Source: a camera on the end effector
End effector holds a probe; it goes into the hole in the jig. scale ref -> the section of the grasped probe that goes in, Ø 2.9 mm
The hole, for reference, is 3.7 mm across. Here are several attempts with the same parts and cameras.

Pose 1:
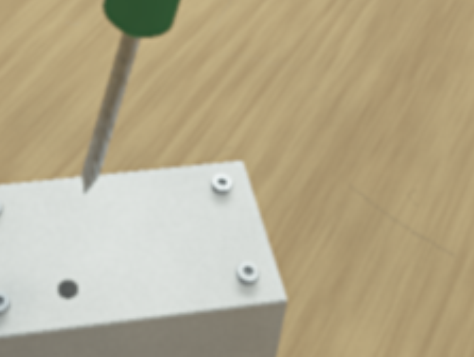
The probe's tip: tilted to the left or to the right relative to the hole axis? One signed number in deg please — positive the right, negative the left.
-9.2

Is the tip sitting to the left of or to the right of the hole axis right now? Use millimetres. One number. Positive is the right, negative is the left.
1.9

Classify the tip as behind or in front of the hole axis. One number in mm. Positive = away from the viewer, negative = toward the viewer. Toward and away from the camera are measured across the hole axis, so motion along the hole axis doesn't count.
4.5

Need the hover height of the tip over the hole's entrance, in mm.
17.9

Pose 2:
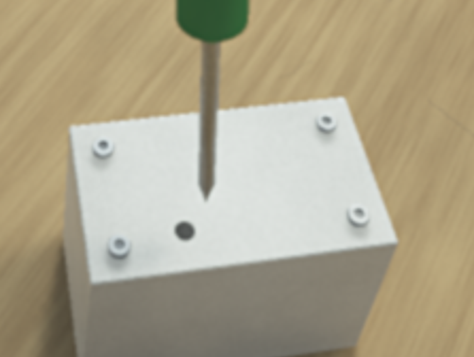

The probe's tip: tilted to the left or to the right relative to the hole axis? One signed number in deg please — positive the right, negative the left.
6.2

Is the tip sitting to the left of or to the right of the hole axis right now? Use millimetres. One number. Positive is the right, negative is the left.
2.5

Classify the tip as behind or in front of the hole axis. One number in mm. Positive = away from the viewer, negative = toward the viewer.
-0.6

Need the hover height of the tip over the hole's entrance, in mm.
11.2

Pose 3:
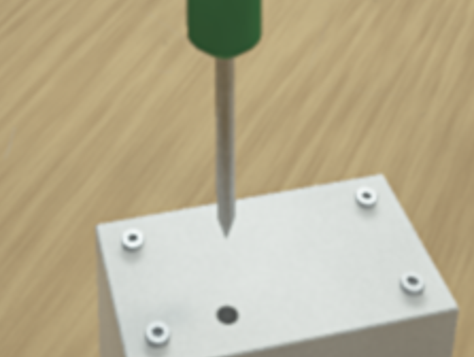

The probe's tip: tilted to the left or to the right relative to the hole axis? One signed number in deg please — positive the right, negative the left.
1.7

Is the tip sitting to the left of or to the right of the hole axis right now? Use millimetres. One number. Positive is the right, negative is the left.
-0.6

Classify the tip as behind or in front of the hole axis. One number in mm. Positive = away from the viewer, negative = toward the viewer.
4.5

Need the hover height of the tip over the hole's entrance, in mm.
11.4

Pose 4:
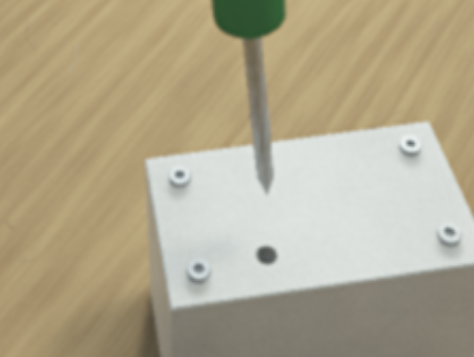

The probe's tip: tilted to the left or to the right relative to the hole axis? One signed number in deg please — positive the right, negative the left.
5.2

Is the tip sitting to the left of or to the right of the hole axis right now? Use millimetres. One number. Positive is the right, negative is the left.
-0.3

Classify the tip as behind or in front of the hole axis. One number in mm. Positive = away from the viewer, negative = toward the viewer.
4.6

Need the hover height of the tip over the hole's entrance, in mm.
9.2

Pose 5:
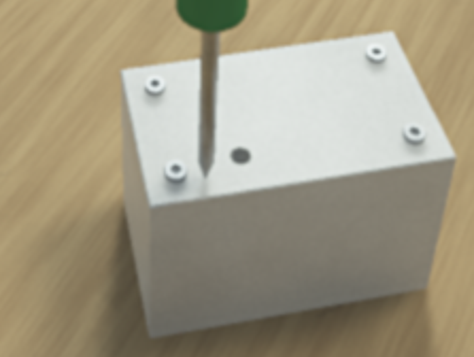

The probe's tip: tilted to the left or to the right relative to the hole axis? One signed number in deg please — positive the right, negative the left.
0.1

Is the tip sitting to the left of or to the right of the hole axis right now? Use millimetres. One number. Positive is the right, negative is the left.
-5.7

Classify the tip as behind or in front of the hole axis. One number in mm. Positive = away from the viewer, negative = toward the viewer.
-5.1

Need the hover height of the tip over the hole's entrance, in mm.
0.2

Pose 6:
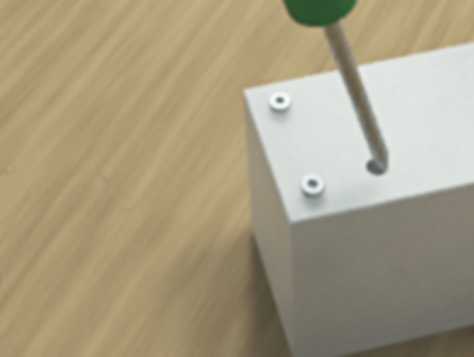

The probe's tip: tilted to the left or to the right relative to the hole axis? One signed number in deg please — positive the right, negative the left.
14.5

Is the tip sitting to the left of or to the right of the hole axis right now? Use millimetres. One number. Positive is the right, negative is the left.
1.6

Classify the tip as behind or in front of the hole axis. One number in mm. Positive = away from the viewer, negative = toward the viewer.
-3.1

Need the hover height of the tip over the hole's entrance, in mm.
2.6

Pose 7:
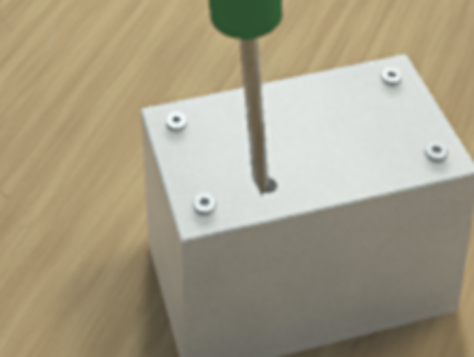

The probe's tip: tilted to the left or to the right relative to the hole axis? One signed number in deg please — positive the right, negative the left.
4.0

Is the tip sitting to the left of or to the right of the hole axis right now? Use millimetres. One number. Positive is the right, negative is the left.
-0.9

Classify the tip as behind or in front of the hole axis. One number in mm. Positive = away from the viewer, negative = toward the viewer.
-7.0

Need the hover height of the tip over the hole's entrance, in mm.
5.7
